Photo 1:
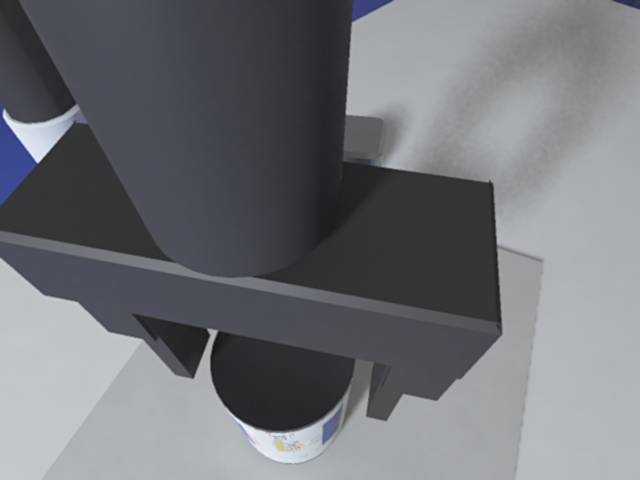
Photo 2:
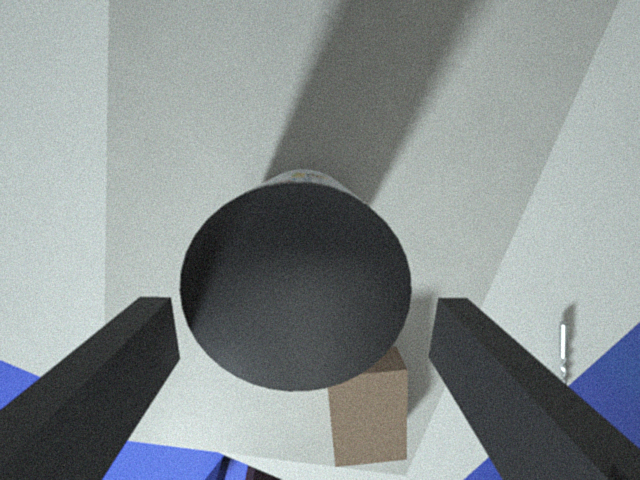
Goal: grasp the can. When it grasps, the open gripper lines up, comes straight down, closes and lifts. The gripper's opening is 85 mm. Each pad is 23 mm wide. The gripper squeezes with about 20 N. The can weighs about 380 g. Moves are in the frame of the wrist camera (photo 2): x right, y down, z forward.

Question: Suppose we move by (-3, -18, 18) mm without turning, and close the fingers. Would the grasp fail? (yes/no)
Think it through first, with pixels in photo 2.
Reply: Open fingertips: (196, 267) and (405, 268)
Their height above the table: 86 mm
Way in: clear.
The fingers overlap it by 24 mm from their tips.
Width at the pads: 73 mm
Once gripped, the pads press on it head-on.
Weight: about 380 g
Center of mass: (302, 246), 2 mm horizontally from the middle of where it's gripped
The pads can hold that.
Answer: no

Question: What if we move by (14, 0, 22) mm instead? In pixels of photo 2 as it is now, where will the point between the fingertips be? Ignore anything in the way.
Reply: (343, 309)

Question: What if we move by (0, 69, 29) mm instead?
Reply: (310, 459)

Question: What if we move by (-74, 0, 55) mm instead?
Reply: (174, 293)

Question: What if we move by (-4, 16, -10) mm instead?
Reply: (291, 390)

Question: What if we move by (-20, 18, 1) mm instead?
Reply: (248, 377)

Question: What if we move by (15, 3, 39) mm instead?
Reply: (341, 305)

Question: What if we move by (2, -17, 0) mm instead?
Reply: (314, 274)
